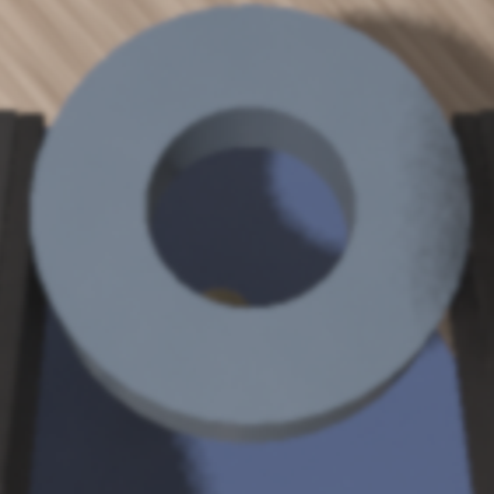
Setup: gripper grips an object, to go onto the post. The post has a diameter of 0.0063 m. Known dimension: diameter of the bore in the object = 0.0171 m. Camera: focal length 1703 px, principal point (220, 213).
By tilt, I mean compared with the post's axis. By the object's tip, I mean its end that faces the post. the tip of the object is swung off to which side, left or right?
right
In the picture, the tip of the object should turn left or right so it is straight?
left
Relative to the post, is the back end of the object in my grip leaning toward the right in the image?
No
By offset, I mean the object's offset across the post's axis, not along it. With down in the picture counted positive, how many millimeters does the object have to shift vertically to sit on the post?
5.9 mm
